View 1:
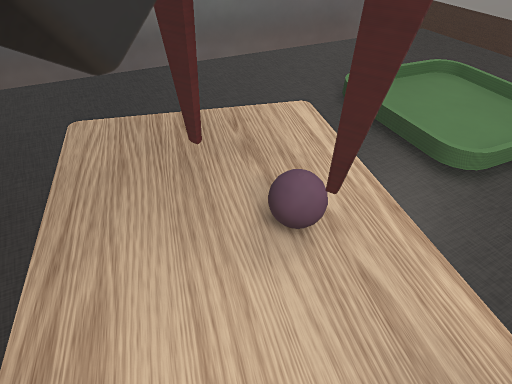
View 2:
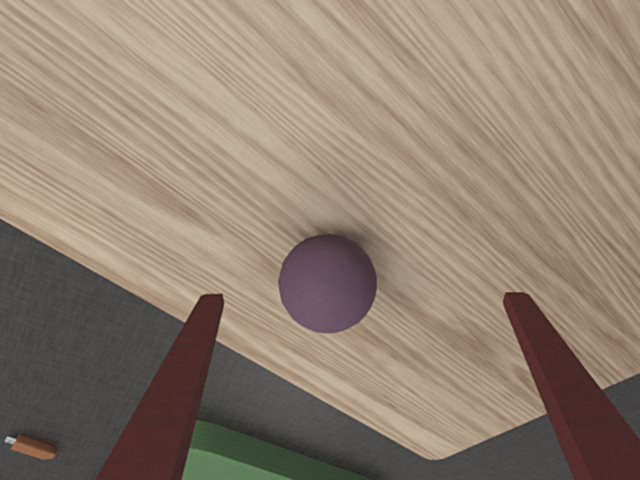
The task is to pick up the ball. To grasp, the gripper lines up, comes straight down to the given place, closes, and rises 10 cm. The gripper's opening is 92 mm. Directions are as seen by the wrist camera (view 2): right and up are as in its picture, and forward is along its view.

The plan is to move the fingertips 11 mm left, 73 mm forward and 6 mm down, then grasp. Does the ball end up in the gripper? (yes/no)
yes
